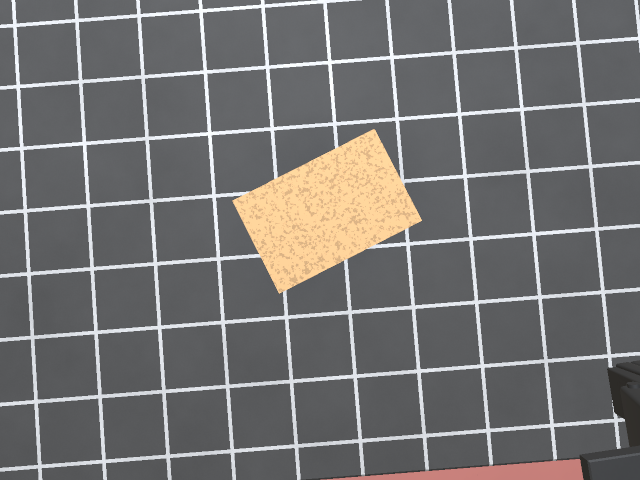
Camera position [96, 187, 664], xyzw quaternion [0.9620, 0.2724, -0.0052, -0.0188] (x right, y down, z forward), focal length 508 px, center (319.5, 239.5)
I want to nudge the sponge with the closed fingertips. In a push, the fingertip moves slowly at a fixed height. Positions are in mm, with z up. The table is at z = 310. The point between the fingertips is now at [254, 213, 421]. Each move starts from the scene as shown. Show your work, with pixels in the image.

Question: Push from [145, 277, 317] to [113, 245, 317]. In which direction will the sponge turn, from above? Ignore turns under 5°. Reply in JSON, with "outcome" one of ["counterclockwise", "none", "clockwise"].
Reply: Center of mass: [326, 212]
Path: [448, 185] to [385, 200]
The line of the push goes through the center of mass.
That leaves almost no lever to turn it.
Answer: {"outcome": "none"}

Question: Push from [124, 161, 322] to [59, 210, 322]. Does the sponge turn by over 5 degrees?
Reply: Center of mass: [326, 212]
Path: [334, 314] to [291, 201]
Looking along the push, its line passes 19 mm left of the center of mass.
Pushing on the left turns it clockwise.
Answer: Yes

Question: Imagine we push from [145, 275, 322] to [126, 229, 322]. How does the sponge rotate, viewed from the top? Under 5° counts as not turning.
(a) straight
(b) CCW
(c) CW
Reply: Center of mass: [326, 212]
Path: [450, 186] to [390, 229]
Looking along the push, its line passes 34 mm left of the center of mass.
Pushing on the left turns it clockwise.
Answer: c

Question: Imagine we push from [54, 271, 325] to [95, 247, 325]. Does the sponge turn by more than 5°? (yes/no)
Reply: Center of mass: [326, 212]
Path: [333, 120] to [365, 183]
Looking along the push, its line passes 32 mm left of the center of mass.
Pushing on the left turns it clockwise.
Answer: yes

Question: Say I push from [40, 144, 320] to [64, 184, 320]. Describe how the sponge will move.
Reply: Center of mass: [326, 212]
Path: [216, 269] to [278, 238]
The line of the push goes through the center of mass.
That leaves almost no lever to turn it.
Answer: It slides along with almost no turn.

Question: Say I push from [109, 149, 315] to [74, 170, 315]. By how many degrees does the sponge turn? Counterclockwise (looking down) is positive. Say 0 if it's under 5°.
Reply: Center of mass: [326, 212]
Path: [306, 316] to [280, 264]
Looking along the push, its line passes 44 mm left of the center of mass.
Pushing on the left turns it clockwise.
Answer: -21

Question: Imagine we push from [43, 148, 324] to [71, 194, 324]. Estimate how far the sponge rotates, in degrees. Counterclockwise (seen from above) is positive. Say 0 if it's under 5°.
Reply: Center of mass: [326, 212]
Path: [222, 267] to [294, 231]
Looking along the push, its line passes 1 mm right of the center of mass.
That leaves almost no lever to turn it.
Answer: 0
